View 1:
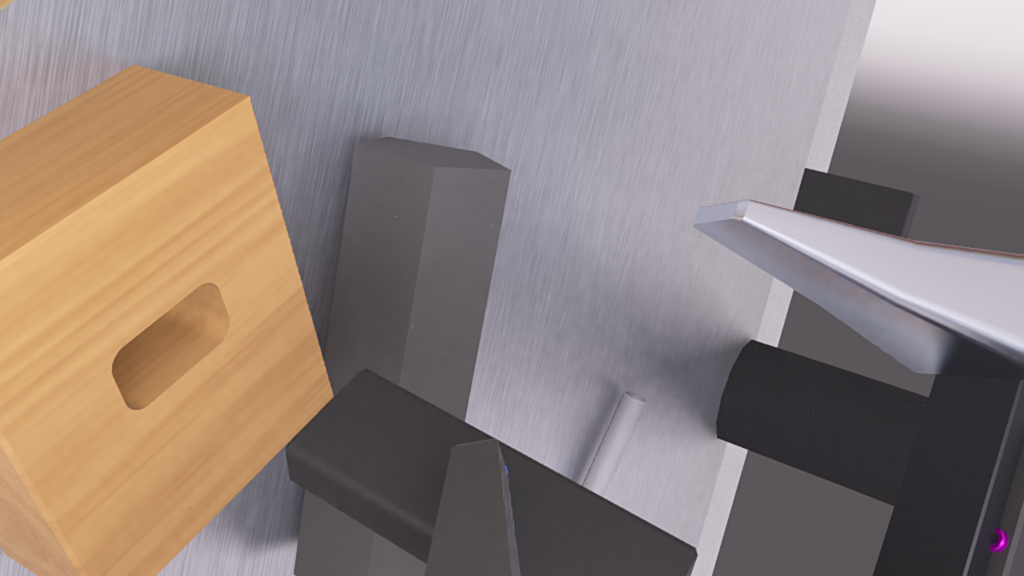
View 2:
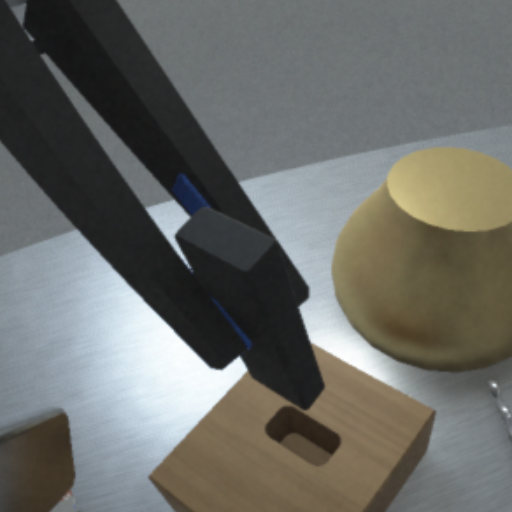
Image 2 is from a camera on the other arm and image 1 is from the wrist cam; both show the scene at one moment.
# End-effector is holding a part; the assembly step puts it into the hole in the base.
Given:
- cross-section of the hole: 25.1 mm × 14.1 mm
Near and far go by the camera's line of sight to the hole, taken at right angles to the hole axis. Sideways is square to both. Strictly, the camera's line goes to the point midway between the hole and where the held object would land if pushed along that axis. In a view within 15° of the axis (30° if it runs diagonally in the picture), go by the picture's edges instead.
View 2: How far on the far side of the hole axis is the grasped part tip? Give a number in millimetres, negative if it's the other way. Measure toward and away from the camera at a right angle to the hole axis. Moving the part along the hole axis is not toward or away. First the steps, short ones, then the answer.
View 2: tip at (287, 381), hole at (302, 435)
View 1: tip at (326, 421), hole at (174, 345)
Let g be the gap along the axis, d the offset away from view 2's camera, and s the offset to the right in view 2
s ≈ -1.5 mm
In view 2 it looks 15.3 mm out along the axis: 0.48 g + 0.88 d + 0.01 s = 15.3
In view 1 it looks 26.9 mm out along the axis: 0.73 g - 0.66 d - 0.17 s = 26.9
Solving: g = 35.0 mm, d = -1.7 mm
So: -1.7
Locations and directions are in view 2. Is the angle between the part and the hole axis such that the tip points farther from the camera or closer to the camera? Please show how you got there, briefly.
Tip at (287, 381)
50 mm back along its center line: (238, 273)
If it were straight, that would be at (264, 247)
The difference has a component of 18.8 px closer to the camera
At about 3.32 px/mm, that's 18.8 / 3.32 = 5.7 mm
Its back end leans asin(5.7 / 50) = 7° that way, so its tip points farther from the camera
So: Farther
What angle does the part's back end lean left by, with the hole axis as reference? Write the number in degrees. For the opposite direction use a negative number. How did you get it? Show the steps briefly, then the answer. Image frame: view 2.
Tip at (287, 381)
50 mm back along its center line: (238, 273)
If it were straight, that would be at (264, 247)
The difference has a component of 29.0 px left
At about 4.87 px/mm, that's 29.0 / 4.87 = 6.0 mm
Its back end leans asin(6.0 / 50) = 7° that way, so its tip points right
So: 7
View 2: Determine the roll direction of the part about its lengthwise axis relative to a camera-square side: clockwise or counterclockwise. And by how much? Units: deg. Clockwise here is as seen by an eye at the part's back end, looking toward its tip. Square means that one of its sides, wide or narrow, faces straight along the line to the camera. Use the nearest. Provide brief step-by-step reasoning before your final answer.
Across its tip, its midline runs from (278, 392) to (296, 370)
Square to the camera, that would run from (274, 387) to (301, 375)
So it's rolled about 30° counterclockwise
So: 30° counterclockwise
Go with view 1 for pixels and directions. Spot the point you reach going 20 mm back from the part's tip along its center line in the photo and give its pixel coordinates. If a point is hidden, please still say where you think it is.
(427, 479)
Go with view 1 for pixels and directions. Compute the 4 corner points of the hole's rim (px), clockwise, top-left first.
(105, 360), (214, 274), (234, 331), (132, 419)
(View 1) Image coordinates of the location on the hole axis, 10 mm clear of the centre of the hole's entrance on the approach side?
(214, 363)
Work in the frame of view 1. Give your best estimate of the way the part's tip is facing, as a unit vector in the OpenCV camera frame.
[-0.85, -0.40, 0.35]
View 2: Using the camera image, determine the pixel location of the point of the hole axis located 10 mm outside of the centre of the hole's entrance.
(299, 420)
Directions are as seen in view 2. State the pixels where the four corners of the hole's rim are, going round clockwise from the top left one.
(285, 401), (345, 438), (320, 470), (260, 431)
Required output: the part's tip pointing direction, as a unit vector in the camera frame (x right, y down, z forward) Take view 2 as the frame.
[0.10, 0.52, 0.85]
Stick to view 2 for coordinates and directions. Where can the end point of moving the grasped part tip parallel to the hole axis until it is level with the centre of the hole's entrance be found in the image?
(298, 439)
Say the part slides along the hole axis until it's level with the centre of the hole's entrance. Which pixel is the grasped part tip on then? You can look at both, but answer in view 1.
(178, 353)
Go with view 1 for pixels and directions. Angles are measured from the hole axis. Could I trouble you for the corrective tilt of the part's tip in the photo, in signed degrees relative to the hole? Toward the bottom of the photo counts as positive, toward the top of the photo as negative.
+5°
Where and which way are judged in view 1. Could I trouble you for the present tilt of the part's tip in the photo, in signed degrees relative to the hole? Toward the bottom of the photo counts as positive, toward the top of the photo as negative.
-5°
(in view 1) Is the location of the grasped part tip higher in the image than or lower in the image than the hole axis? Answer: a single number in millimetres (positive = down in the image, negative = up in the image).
1.1
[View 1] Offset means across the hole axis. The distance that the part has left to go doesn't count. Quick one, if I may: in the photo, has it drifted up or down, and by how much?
Down, 1.1 mm
